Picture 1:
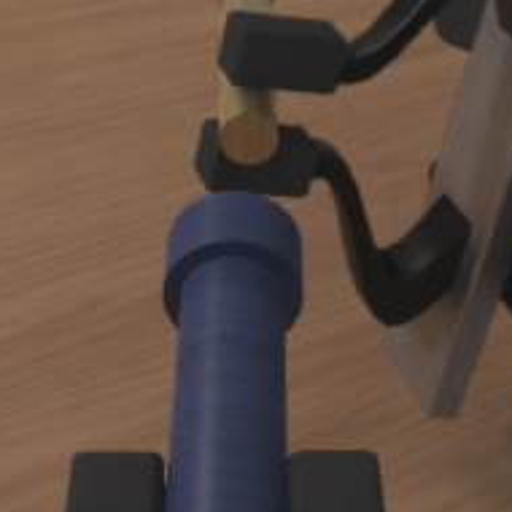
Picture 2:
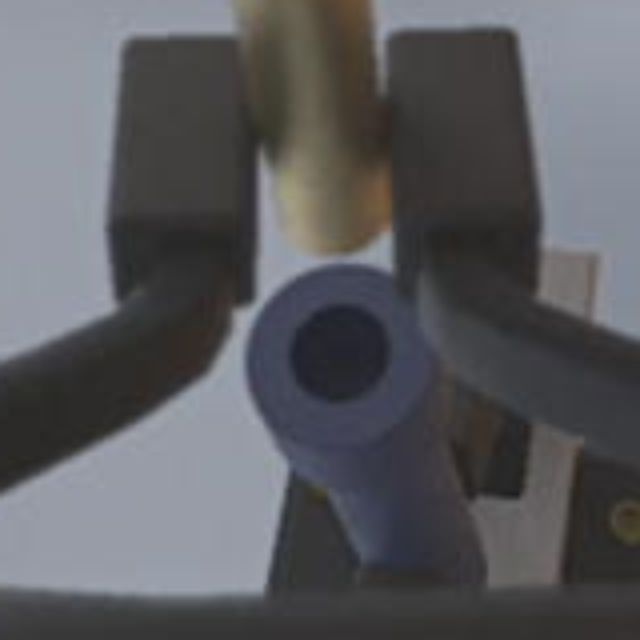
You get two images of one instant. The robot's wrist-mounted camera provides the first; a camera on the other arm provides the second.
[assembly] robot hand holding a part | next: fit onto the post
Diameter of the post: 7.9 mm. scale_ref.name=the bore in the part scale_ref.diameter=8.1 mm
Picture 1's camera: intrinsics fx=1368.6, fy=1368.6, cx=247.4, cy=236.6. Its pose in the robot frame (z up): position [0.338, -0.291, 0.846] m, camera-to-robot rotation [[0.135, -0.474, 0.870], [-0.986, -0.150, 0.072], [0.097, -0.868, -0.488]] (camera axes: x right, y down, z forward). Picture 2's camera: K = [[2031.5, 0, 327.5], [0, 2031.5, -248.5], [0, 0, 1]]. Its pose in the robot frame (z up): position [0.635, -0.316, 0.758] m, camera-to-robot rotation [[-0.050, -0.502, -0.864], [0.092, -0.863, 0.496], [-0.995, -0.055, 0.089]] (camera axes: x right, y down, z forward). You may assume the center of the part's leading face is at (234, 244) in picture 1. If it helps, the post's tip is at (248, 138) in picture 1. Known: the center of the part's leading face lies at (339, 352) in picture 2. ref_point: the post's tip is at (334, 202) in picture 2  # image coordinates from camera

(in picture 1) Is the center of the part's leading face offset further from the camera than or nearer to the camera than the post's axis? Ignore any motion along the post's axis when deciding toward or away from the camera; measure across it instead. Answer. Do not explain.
Nearer
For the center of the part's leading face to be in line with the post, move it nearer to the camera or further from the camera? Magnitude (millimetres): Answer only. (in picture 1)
2.2 mm further
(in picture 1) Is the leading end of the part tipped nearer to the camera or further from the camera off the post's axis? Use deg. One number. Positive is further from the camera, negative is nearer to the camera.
-5.2
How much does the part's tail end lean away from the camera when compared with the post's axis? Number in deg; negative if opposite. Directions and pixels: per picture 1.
5.2
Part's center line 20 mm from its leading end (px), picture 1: (230, 362)
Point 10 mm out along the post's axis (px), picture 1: (249, 174)
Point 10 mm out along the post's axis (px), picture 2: (344, 267)
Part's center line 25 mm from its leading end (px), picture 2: (386, 463)
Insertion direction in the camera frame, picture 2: [-0.07, -0.63, -0.78]
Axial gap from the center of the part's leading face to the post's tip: 30.5 mm
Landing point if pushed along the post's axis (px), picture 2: (307, 171)
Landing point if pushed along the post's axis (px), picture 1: (234, 123)
